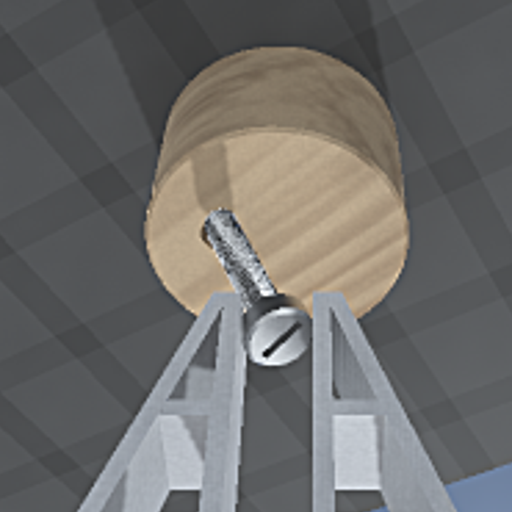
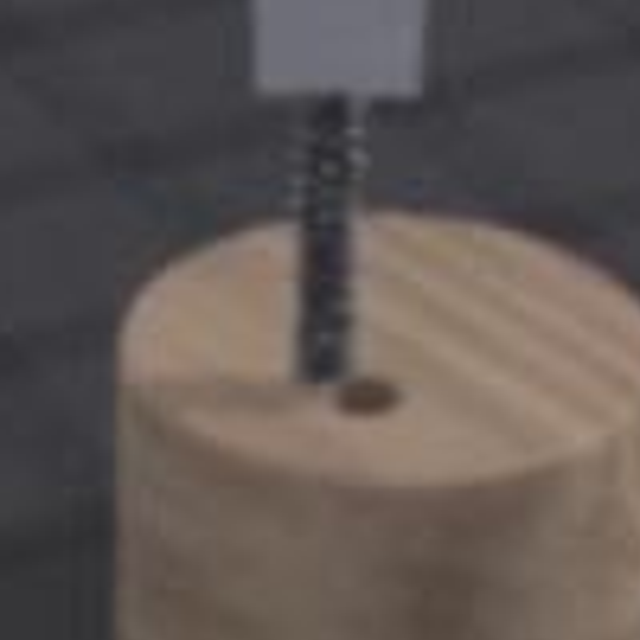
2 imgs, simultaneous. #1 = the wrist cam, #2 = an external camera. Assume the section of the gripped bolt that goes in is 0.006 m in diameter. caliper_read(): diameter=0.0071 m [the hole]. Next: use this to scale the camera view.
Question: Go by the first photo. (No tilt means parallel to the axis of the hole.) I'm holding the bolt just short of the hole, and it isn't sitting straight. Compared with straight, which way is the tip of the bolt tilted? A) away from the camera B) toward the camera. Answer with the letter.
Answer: A
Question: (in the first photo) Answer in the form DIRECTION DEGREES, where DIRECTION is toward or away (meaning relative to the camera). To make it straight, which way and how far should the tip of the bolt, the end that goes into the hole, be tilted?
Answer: toward 3.7
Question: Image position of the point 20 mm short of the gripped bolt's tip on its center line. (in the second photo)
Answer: [327, 149]
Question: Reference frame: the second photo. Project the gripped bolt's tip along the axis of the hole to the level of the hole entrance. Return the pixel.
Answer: [322, 393]
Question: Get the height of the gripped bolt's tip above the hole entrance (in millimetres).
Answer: 1 mm
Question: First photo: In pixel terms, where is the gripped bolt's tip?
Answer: [219, 222]
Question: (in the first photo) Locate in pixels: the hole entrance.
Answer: [220, 234]
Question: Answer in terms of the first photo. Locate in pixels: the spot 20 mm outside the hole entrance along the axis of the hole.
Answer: [211, 306]
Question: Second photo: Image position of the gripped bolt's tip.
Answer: [322, 382]
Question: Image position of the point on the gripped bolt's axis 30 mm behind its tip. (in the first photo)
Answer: [274, 326]
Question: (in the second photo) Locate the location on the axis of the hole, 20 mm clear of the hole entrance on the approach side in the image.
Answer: [368, 188]
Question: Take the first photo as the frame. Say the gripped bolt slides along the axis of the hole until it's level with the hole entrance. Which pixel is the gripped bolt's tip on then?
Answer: [219, 218]
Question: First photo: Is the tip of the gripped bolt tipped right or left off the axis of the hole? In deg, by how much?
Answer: Left, 20.4°
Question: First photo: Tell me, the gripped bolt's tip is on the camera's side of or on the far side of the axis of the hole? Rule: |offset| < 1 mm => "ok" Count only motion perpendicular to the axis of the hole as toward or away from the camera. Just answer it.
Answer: Camera's side
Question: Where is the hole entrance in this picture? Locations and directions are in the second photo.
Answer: [363, 396]
